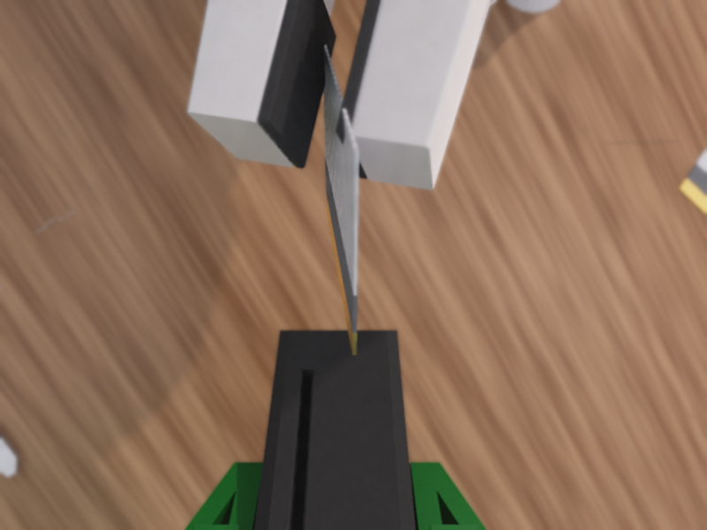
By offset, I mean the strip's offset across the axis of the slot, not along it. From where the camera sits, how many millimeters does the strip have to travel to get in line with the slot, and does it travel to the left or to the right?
6.9 mm, to the left

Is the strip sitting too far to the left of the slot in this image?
No

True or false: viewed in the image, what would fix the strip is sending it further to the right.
False

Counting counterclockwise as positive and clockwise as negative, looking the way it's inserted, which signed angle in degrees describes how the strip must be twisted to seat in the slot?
-8°

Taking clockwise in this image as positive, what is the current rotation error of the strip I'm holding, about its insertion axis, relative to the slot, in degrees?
-8°

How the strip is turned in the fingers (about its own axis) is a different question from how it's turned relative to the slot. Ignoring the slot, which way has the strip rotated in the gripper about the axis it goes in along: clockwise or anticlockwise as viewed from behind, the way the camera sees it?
anticlockwise

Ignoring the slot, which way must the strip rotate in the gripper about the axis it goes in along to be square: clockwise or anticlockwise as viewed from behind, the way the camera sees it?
clockwise

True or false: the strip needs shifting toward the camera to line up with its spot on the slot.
True
